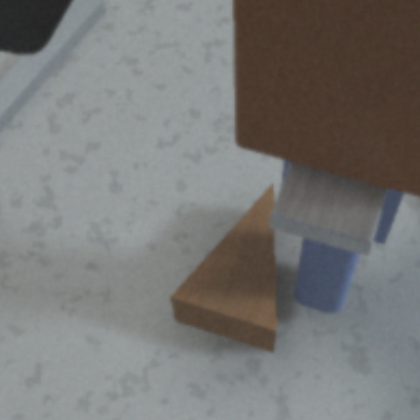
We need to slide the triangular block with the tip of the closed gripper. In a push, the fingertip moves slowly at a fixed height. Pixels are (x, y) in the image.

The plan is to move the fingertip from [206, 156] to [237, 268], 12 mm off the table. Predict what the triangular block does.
It slides, and turns clockwise by about 15° (seen from above).
